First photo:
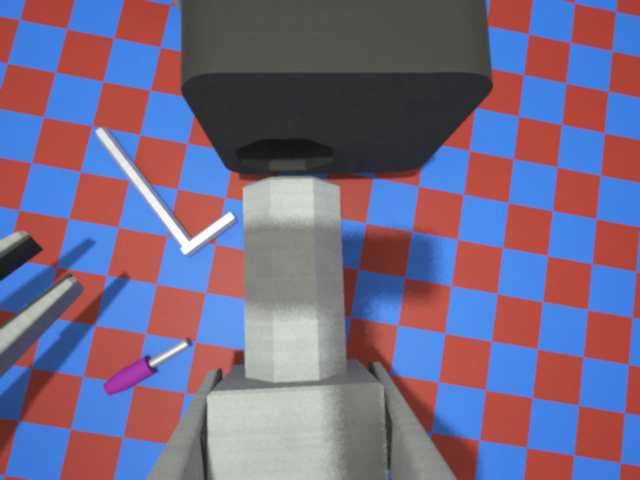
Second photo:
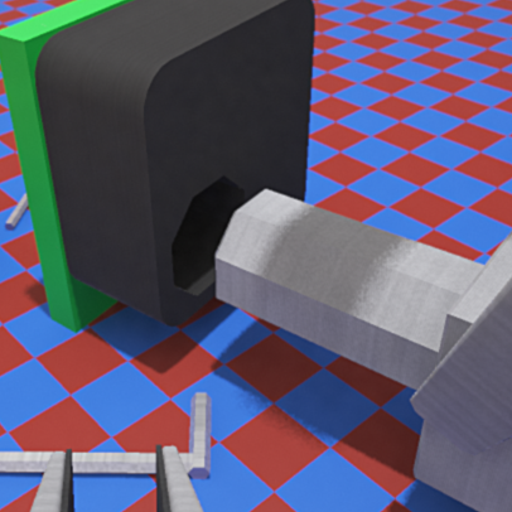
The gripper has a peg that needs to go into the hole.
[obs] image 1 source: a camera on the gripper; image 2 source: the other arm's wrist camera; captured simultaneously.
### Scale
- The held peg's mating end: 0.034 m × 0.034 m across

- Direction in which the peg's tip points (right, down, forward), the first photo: [-0.04, -0.99, 0.11]
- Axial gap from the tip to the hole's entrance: 12.3 mm
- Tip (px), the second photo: (247, 247)
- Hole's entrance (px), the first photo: (286, 156)
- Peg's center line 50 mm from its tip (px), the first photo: (295, 325)
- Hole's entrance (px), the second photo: (210, 237)
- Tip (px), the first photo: (291, 188)
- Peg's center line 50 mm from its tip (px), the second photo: (408, 313)
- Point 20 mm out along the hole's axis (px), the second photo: (266, 260)
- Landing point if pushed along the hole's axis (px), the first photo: (290, 156)
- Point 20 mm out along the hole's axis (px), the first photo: (287, 209)
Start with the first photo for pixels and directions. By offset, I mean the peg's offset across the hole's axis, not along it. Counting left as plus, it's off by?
-1.8 mm
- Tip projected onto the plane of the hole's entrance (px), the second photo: (213, 234)
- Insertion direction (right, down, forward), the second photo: [-0.77, -0.33, 0.54]
